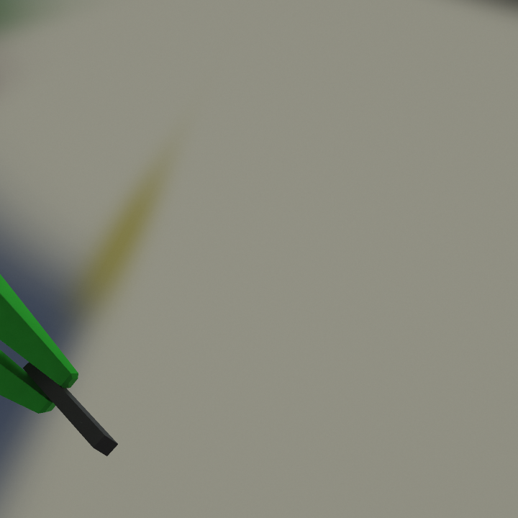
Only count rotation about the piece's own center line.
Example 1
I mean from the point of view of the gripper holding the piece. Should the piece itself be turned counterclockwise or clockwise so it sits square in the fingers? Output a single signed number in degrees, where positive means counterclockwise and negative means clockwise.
-7.2
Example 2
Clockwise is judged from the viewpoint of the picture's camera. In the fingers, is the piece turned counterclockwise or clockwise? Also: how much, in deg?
7.2° clockwise
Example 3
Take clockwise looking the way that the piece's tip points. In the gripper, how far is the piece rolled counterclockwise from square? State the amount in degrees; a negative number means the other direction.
+7.2
